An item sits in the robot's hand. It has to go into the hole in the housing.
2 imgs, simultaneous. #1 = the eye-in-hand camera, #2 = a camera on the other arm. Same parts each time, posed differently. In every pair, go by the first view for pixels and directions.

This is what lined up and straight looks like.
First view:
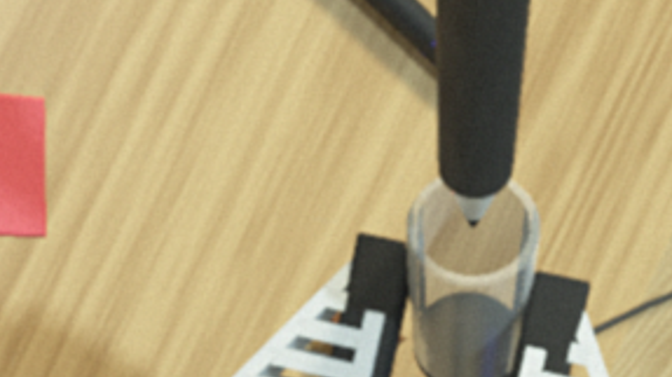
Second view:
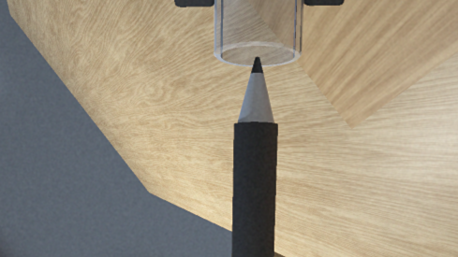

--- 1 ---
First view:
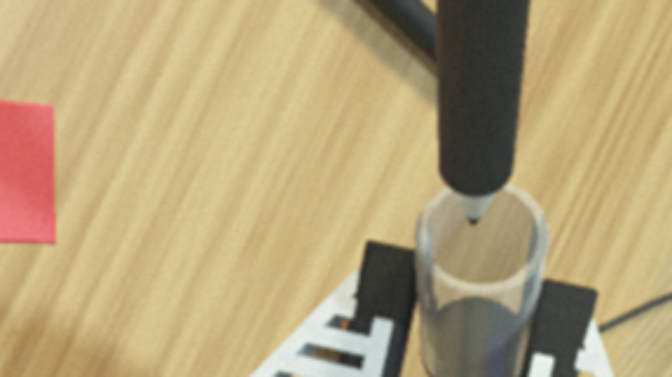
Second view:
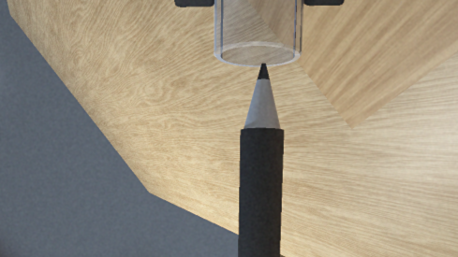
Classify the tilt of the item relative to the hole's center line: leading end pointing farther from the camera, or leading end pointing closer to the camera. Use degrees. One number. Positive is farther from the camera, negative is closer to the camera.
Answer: 0
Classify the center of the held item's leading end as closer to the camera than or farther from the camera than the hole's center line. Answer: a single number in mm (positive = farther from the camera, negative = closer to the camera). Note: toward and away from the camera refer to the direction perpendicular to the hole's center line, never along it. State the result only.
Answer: 1.0
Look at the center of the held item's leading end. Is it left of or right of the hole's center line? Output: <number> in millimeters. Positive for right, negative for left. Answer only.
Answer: -1.3
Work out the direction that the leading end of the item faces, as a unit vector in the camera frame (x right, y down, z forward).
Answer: [0.03, 0.32, 0.95]
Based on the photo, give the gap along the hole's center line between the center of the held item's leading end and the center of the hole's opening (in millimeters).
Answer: 1.3 mm

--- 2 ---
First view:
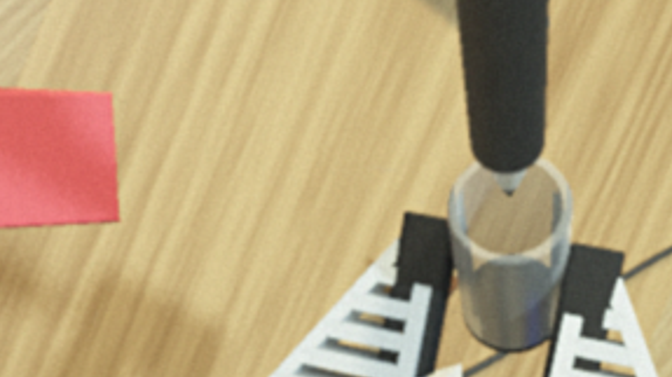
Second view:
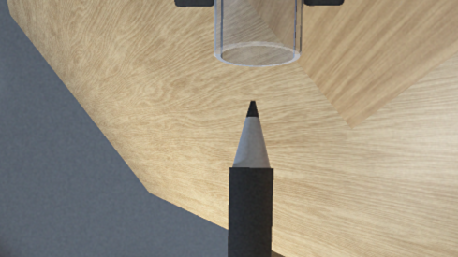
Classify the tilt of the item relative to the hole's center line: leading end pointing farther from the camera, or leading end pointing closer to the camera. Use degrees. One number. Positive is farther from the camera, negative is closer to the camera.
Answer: 0
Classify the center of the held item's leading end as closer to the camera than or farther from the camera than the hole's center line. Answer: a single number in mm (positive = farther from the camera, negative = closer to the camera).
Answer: -3.2
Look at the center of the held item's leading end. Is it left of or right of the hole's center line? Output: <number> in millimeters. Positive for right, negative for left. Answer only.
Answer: 0.0
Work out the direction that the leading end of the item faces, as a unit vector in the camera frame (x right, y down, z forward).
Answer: [0.10, 0.25, 0.96]
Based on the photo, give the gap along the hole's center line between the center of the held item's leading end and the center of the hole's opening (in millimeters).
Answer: 10.1 mm

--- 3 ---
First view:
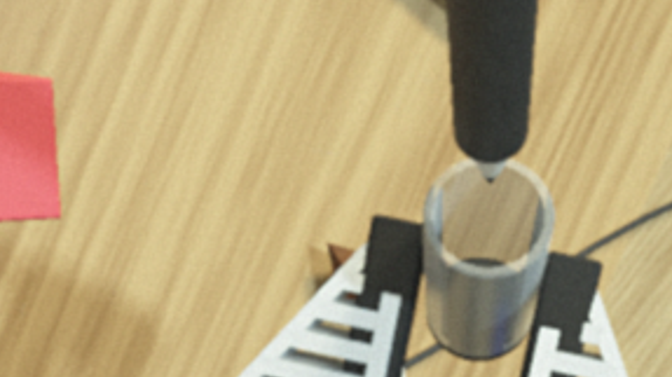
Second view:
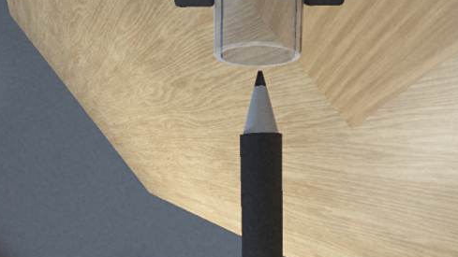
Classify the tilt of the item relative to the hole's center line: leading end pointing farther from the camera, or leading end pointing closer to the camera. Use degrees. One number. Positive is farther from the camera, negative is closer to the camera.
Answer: 0
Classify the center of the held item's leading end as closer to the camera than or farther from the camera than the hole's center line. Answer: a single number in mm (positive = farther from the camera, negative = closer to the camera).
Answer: 4.5
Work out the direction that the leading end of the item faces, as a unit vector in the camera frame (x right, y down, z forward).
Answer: [0.06, 0.22, 0.97]
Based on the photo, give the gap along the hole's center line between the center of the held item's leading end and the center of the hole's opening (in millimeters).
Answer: 2.1 mm

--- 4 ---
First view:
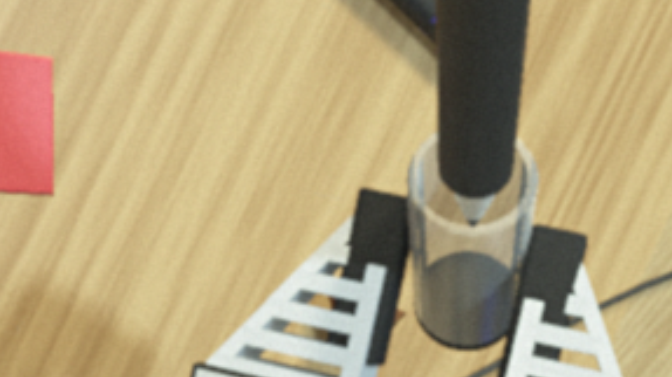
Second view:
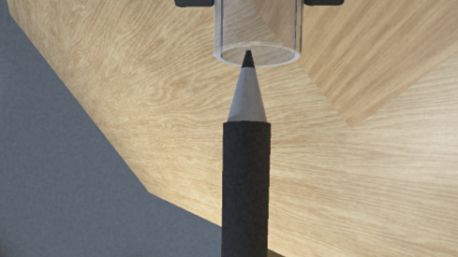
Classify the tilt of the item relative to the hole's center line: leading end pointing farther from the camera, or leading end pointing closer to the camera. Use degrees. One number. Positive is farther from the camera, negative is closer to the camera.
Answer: 0
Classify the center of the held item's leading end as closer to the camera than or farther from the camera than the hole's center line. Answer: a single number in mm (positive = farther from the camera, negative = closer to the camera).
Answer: -8.7
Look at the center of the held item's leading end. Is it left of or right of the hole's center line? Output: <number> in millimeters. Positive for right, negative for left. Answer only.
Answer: 0.4
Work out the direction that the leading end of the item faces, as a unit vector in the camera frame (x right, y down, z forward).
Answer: [0.03, 0.33, 0.94]
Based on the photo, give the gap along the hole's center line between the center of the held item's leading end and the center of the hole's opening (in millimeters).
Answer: 1.0 mm
